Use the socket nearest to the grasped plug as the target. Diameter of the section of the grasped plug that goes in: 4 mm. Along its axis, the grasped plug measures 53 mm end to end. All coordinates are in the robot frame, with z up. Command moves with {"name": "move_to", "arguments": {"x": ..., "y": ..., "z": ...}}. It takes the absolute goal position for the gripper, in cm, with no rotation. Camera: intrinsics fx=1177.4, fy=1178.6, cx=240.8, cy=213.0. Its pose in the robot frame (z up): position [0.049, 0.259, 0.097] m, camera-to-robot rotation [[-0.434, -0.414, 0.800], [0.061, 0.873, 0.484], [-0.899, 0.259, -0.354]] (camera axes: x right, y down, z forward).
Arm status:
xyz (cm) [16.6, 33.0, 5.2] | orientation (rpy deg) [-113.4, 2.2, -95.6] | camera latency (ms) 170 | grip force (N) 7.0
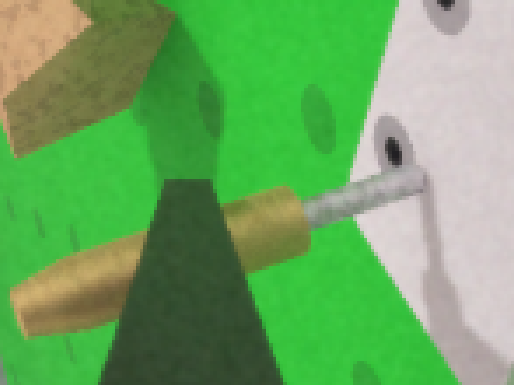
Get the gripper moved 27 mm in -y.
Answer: {"name": "move_to", "arguments": {"x": 16.6, "y": 30.3, "z": 5.2}}

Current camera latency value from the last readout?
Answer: 170 ms
